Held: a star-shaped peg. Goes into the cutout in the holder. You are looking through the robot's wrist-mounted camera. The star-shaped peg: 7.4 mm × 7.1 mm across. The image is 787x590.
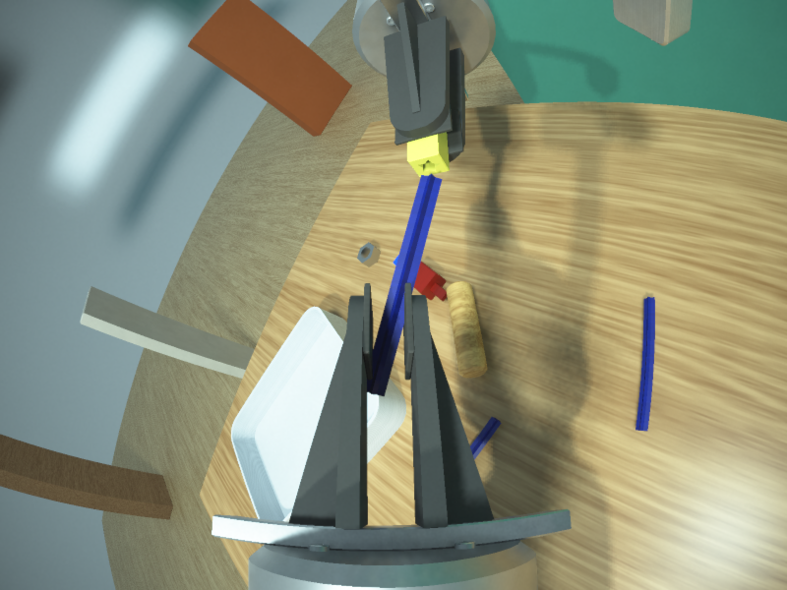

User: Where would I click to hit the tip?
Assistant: (431, 178)
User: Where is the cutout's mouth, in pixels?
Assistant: (428, 166)
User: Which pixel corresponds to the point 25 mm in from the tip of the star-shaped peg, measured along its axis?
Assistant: (414, 244)
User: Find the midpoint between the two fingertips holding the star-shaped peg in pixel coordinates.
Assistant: (387, 302)
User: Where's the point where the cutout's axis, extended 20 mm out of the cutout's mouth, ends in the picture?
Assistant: (430, 214)
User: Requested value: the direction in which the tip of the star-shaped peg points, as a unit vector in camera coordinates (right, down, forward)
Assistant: [0.26, -0.96, 0.11]
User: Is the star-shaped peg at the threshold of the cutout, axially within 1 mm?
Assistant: No
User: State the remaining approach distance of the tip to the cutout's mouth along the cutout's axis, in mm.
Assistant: 6.7 mm
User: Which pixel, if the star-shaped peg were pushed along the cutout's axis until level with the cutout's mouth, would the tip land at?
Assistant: (431, 163)
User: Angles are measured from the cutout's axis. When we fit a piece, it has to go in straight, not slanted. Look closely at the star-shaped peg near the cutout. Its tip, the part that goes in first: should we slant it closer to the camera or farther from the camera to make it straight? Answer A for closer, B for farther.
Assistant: B
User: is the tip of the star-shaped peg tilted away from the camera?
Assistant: no
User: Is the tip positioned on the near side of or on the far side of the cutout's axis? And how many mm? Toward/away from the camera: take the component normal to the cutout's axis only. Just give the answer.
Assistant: 1.9 mm to the near side
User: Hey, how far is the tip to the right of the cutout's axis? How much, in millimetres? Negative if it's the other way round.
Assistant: 0.9
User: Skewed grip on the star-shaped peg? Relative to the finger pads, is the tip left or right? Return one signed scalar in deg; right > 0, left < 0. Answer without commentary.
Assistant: 16
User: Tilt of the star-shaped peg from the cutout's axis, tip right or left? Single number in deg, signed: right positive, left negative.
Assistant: 15
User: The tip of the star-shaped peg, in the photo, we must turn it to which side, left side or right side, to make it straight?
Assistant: left
